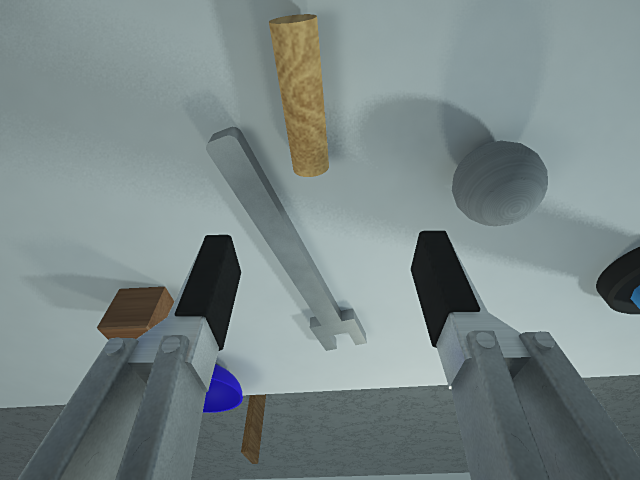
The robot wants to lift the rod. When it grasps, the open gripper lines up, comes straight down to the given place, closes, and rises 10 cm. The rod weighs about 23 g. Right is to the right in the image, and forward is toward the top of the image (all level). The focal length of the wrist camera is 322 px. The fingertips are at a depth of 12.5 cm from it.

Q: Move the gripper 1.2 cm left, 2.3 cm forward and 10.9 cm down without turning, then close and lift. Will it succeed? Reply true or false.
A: true

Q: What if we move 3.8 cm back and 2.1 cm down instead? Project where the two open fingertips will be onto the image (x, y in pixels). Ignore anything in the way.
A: (257, 277) and (390, 275)

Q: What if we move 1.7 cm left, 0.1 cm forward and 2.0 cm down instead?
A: (206, 220) and (365, 217)

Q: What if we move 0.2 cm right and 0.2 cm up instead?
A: (241, 258) and (421, 255)

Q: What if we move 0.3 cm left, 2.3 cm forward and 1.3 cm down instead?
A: (225, 186) and (410, 182)
